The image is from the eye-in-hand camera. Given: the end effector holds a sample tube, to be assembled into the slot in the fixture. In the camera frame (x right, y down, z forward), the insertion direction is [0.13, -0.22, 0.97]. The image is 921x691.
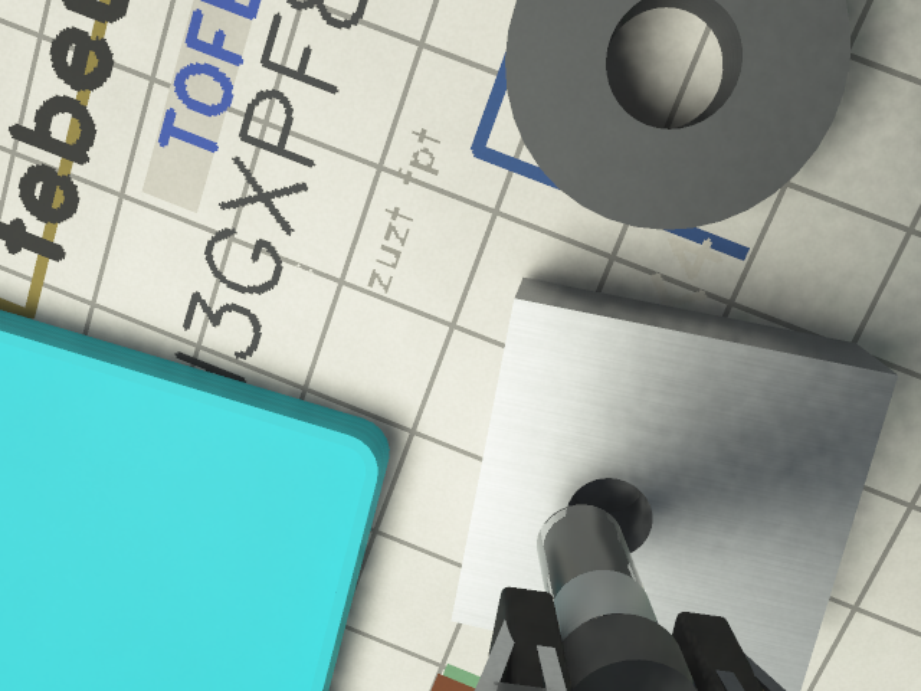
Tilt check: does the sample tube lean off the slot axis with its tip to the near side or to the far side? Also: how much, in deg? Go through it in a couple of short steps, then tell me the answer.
If it were straight, the sample tube would be seen about 25° from end-on
It's seen about 29° from end-on
Its tail end leans 29 - 25 = 4° to the far side, so its tip points to the near side
Answer: 4 deg to the near side

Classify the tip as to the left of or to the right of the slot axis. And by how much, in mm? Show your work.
Tip at (579, 541), slot at (608, 518)
Gap along the axis ≈ 7.9 mm
Pushed straight in, it lands at (579, 522)
Its miss has a component of 29.9 px left
Scale that way ≈ 5.51 px/mm
Offset = 29.9 / 5.51 = 5.4 mm
Answer: 5.4 mm left

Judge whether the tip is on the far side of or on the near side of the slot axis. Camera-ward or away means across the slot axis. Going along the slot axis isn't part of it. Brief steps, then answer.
Tip at (579, 541), slot at (608, 518)
Gap along the axis ≈ 7.9 mm
Pushed straight in, it lands at (579, 522)
Its miss has a component of 4.2 px to the far side
Scale that way ≈ 5.09 px/mm
Offset = 4.2 / 5.09 = 0.8 mm
Answer: far side
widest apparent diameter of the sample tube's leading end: 78 px
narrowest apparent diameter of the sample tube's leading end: 69 px
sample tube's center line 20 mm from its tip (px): (597, 604)
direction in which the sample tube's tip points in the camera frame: [-0.02, -0.27, 0.96]
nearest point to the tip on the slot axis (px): (610, 537)
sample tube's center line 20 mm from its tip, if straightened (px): (578, 597)
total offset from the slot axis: 5.5 mm
